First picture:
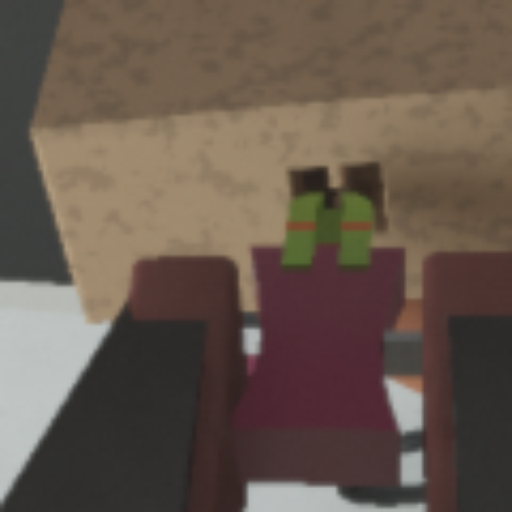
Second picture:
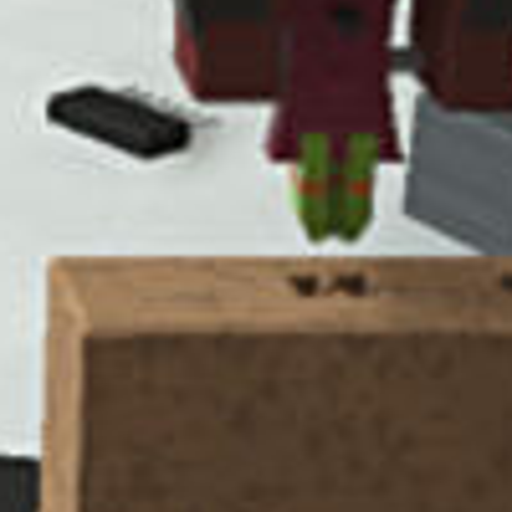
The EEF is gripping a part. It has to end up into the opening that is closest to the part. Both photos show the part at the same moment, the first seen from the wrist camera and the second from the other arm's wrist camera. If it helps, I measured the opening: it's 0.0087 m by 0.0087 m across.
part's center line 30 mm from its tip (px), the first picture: (315, 449)
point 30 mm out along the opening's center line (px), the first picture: (335, 426)
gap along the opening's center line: 0.005 m
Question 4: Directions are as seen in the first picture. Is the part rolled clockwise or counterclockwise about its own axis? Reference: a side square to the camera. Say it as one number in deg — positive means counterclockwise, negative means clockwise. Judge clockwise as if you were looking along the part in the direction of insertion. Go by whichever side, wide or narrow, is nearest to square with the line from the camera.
5.4
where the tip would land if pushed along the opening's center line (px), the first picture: (334, 185)
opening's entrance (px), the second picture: (335, 284)
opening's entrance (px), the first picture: (340, 202)
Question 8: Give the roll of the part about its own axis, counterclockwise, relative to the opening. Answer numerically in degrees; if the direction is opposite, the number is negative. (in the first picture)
-4.7
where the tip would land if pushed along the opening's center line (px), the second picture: (327, 279)
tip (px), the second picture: (330, 236)
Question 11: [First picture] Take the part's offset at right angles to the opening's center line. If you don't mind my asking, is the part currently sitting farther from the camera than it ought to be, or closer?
closer
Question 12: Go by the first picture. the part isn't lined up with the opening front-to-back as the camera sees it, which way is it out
forward, toward the camera
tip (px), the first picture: (333, 214)
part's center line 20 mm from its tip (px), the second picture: (336, 45)
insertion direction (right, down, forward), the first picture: [-0.01, -0.71, 0.70]
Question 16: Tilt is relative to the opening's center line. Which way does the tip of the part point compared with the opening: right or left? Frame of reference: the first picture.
Right
